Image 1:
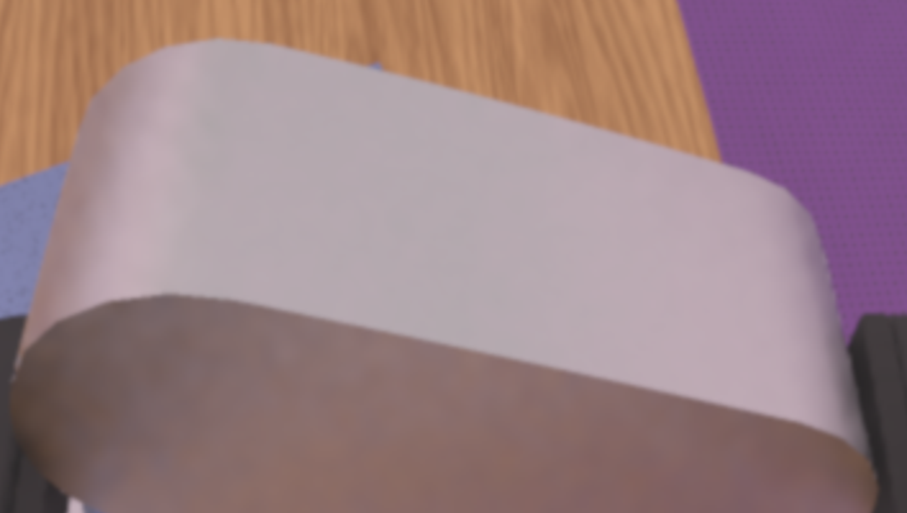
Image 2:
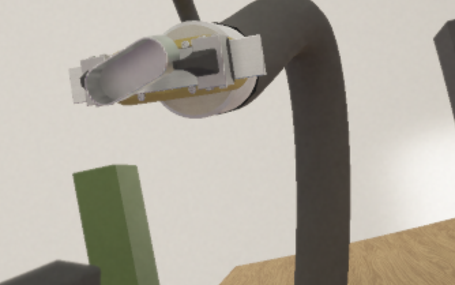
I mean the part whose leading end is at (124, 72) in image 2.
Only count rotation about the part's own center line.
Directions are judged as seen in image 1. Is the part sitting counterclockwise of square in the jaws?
no
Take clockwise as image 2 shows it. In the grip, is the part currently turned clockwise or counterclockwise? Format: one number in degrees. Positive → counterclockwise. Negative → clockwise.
19
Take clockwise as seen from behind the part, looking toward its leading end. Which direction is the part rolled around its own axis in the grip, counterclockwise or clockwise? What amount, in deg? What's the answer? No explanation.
clockwise, 19 degrees
